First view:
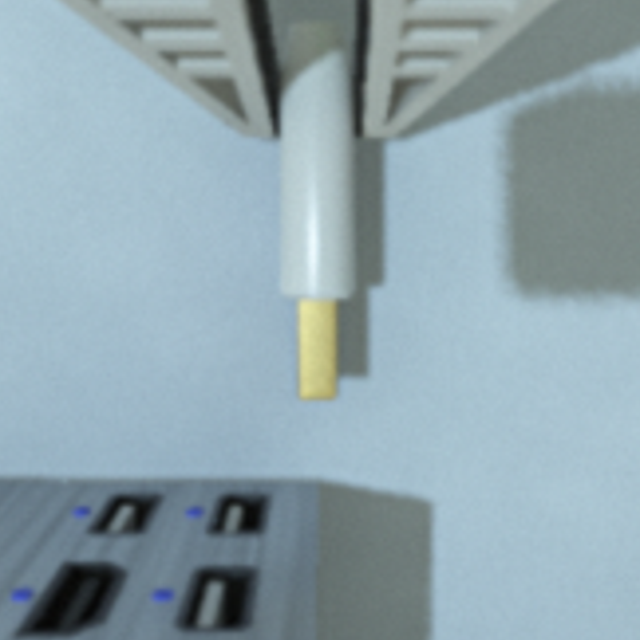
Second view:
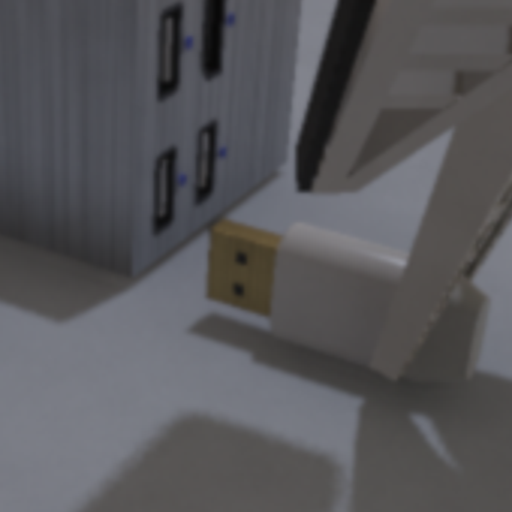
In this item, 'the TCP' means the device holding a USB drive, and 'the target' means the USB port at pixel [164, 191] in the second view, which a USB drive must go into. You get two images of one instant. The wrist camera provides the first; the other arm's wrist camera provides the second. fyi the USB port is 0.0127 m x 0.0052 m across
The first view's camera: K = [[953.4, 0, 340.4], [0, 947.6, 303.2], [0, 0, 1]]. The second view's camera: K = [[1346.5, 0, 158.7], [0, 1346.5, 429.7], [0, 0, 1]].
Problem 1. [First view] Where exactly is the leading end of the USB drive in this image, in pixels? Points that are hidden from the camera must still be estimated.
[318, 388]
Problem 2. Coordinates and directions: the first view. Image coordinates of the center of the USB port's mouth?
[240, 513]
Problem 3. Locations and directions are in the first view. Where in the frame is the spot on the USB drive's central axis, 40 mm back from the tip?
[317, 51]
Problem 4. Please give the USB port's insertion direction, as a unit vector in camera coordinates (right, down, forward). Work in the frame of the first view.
[-0.01, 0.99, 0.13]
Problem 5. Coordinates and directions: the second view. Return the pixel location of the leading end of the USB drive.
[214, 258]
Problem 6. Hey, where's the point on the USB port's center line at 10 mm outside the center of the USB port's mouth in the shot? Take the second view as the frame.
[218, 207]
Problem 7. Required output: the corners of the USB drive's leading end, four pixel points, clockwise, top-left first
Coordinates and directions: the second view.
[209, 228], [223, 217], [218, 287], [204, 298]
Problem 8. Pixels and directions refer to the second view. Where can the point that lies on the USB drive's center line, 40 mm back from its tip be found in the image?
[462, 333]
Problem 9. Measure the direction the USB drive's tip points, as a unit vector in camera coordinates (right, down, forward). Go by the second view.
[-0.86, -0.32, 0.40]
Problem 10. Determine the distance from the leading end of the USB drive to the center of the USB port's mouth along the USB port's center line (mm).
14.6 mm
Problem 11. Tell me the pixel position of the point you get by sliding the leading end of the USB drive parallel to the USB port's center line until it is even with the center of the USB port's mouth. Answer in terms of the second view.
[133, 233]
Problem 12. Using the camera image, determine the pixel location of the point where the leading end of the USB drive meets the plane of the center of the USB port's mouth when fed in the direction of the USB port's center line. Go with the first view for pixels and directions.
[317, 503]
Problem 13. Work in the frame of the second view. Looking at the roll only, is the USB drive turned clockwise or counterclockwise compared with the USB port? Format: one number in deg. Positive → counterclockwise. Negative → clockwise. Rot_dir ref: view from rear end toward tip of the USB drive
-1.1
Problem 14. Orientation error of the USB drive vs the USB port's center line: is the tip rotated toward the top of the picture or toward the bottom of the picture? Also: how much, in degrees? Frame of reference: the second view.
down, 0.5°
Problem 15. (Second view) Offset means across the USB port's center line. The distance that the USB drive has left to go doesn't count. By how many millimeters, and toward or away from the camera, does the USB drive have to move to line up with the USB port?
6.2 mm away from the camera.
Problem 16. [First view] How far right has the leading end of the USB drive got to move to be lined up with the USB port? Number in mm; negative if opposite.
-9.3
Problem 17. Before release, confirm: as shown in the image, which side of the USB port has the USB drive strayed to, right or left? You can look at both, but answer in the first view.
Right
